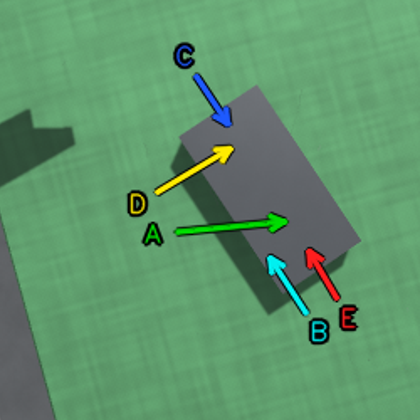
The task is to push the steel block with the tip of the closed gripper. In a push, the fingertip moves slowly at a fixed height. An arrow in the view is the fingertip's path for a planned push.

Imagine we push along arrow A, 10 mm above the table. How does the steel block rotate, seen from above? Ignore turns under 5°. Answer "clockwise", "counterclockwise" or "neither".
counterclockwise
